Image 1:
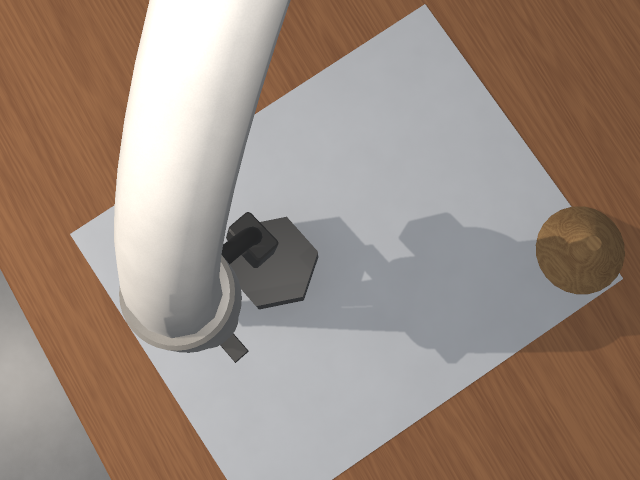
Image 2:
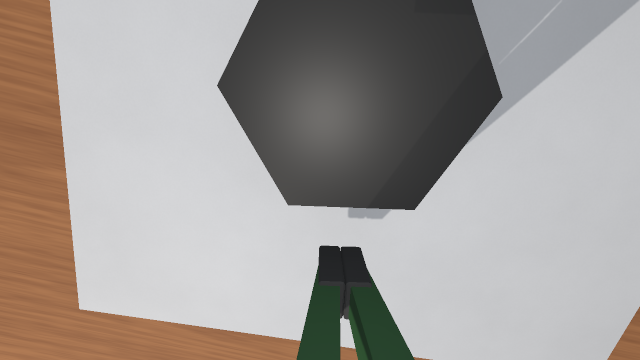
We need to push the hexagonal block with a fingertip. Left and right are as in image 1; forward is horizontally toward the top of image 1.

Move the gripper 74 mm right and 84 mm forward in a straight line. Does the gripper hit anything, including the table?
Yes
